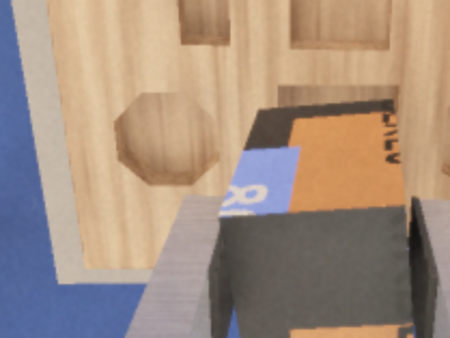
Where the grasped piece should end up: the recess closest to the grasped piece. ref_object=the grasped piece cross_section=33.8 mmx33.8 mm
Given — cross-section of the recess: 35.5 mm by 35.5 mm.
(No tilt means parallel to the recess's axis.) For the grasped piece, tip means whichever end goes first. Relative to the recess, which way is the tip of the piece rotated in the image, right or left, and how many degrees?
Right, 5 degrees
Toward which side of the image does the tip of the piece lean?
Right
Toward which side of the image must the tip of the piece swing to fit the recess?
Left
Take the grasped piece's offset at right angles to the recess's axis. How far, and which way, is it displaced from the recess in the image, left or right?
2 mm left
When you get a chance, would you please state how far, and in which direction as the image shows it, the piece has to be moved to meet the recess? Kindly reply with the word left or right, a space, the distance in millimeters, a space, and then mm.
right 2 mm
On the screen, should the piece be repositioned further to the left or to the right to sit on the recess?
It should be repositioned further to the right.
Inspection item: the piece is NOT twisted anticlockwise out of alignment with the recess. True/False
False
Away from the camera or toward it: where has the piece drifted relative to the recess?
Toward it
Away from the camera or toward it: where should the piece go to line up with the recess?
Away from it
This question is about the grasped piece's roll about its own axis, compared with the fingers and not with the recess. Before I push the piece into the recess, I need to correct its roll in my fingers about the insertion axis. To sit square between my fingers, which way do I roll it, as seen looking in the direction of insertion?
Clockwise
